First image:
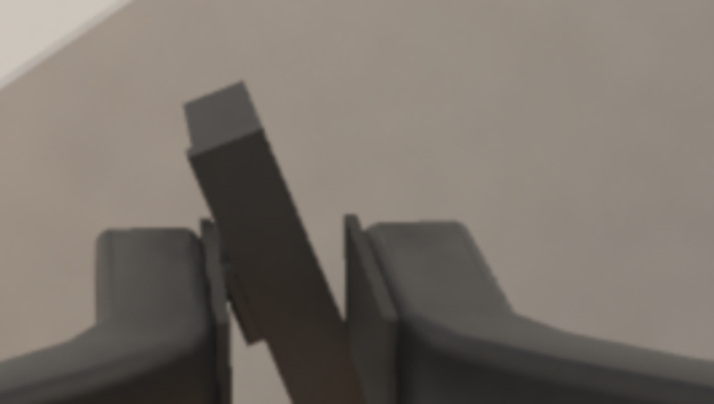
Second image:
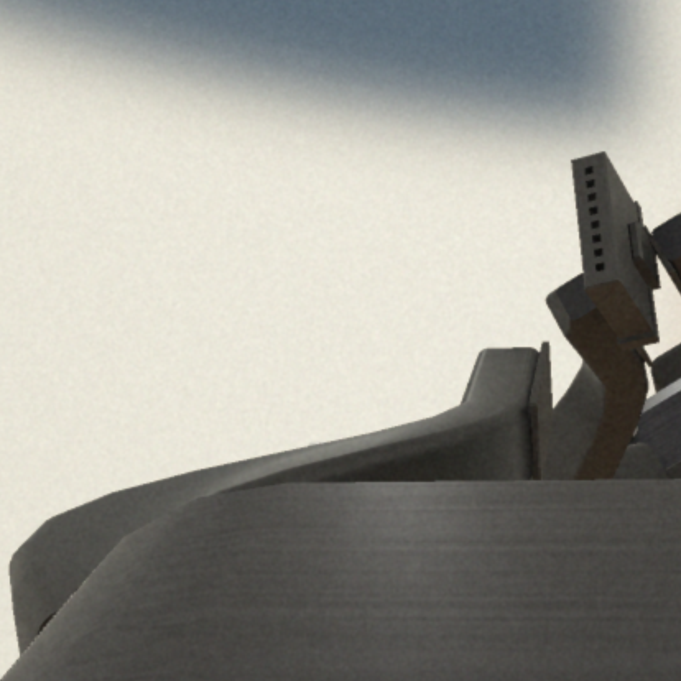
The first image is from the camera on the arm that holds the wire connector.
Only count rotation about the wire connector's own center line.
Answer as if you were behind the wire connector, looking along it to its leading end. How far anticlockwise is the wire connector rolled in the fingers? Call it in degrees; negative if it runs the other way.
20.6
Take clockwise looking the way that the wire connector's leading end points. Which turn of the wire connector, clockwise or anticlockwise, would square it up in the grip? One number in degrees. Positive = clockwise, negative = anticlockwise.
20.6
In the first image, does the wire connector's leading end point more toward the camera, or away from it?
Away
